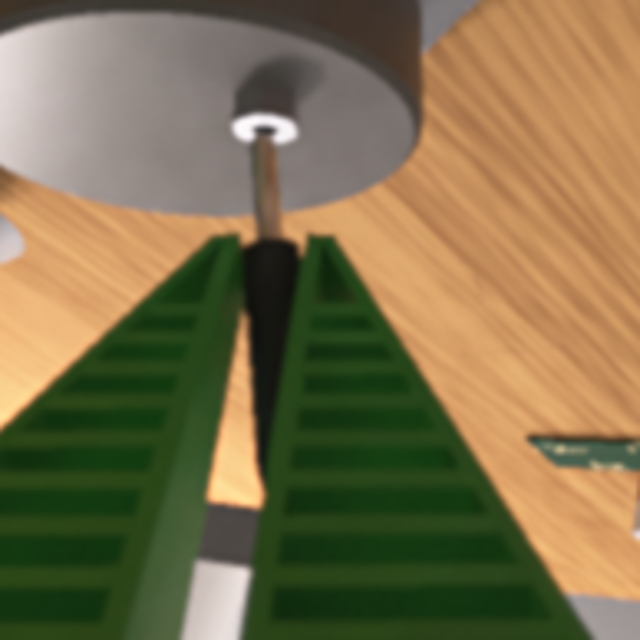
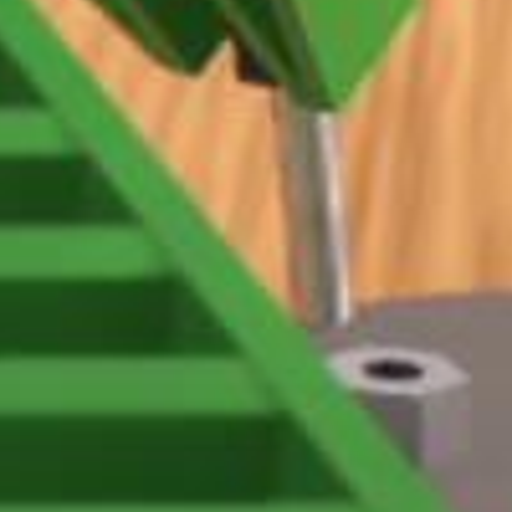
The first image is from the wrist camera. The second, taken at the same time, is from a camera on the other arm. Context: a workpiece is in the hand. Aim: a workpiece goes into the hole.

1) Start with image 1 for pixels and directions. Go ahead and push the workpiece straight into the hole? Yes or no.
No. Tilt the workpiece's rear end 6.4 deg left and 2.4 deg away from the camera, pivoting on its tip. Move the workpiece 0.69 cm away from the camera. Then guide it straight in.
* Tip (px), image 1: [262, 138]
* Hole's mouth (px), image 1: [265, 129]
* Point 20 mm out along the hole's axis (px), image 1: [259, 248]
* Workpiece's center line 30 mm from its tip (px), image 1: [276, 327]
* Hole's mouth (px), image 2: [392, 371]
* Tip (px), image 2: [322, 325]
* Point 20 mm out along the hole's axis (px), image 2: [393, 100]
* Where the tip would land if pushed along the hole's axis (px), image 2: [322, 390]
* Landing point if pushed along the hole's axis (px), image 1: [263, 109]
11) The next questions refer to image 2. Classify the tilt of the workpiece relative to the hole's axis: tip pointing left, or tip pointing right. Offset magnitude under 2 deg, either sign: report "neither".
Right
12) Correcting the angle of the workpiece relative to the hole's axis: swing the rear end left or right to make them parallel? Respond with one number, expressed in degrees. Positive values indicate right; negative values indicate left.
+6.0
